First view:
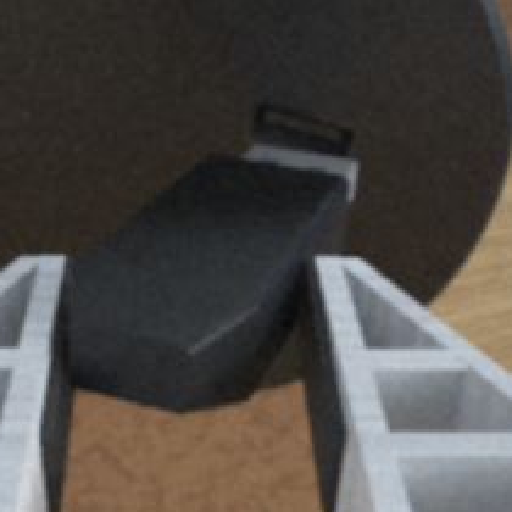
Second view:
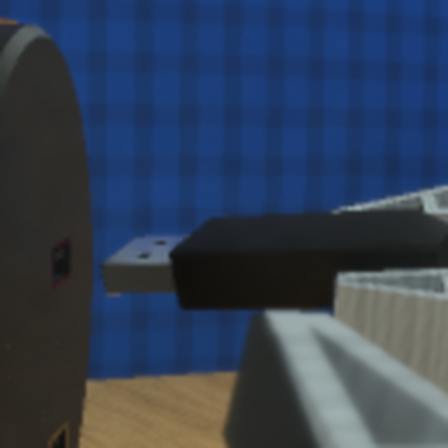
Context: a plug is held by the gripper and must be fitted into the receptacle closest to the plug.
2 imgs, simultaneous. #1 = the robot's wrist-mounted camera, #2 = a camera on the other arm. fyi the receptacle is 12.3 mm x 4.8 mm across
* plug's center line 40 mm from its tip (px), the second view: (380, 257)
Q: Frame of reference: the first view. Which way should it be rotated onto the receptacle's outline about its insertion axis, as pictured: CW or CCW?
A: CW
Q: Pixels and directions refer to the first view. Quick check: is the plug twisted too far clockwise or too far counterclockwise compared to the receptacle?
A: counterclockwise
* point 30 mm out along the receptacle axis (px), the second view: (266, 271)
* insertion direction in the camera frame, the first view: [0.05, -0.57, 0.82]
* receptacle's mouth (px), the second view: (61, 261)
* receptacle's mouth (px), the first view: (301, 134)
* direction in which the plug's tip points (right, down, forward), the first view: [0.35, -0.37, 0.86]
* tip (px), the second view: (121, 265)
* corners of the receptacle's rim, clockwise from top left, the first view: (258, 103), (356, 130), (342, 164), (246, 138)
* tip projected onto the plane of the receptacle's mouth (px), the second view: (61, 262)
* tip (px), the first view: (303, 171)
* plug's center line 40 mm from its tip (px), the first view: (176, 313)
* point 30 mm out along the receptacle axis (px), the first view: (311, 277)
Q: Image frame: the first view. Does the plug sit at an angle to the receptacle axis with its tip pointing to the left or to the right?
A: right
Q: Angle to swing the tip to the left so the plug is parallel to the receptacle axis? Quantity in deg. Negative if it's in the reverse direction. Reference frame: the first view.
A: 16
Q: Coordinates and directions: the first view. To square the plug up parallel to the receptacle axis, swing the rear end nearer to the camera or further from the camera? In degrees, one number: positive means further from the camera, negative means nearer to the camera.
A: 13
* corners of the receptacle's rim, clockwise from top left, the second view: (53, 249), (70, 241), (69, 273), (52, 283)
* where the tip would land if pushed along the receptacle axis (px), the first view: (301, 135)
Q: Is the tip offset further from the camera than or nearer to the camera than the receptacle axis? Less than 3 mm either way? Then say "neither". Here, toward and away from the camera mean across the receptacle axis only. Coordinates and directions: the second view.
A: neither
